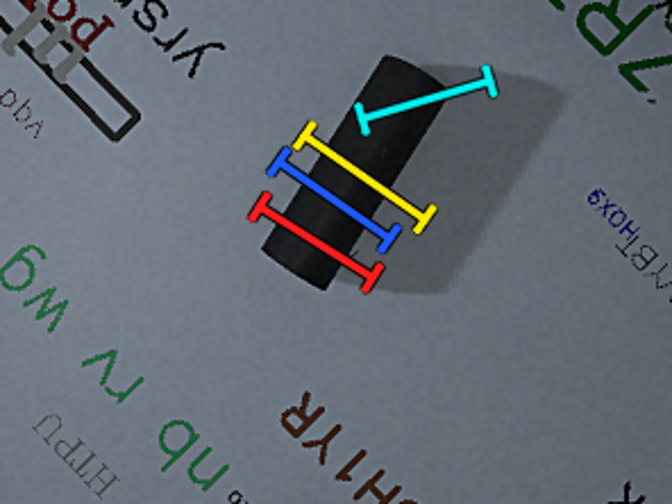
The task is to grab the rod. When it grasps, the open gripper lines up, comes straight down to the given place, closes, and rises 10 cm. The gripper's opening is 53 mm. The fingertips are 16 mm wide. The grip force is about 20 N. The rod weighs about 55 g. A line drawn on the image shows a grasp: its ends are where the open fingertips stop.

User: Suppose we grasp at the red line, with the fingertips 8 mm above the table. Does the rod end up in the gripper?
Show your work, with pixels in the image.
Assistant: Open fingertips: (259, 206) and (372, 277)
Way in: clear.
The fingers overlap it by 22 mm from their tips.
Width at the pads: 29 mm
Once gripped, the pads press on it head-on.
Weight: about 55 g
Center of mass: (354, 172), 31 mm horizontally from the middle of where it's gripped
The pads can hold that.
Answer: Yes
